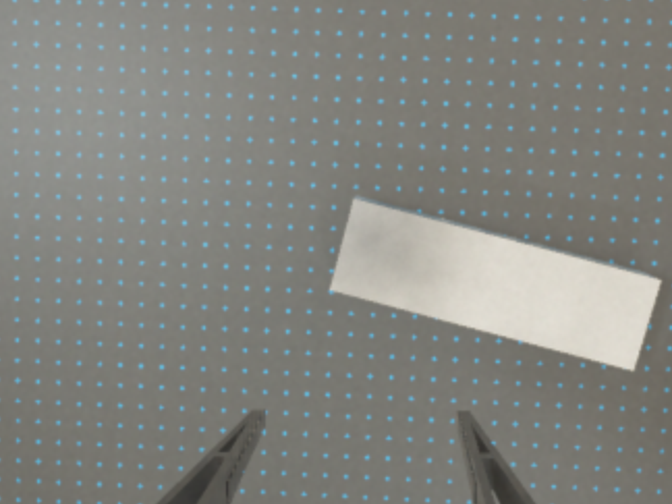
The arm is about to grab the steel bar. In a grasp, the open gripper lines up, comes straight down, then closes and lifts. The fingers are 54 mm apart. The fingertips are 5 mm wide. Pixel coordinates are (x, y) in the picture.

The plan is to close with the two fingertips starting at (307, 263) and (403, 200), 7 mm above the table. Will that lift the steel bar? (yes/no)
no
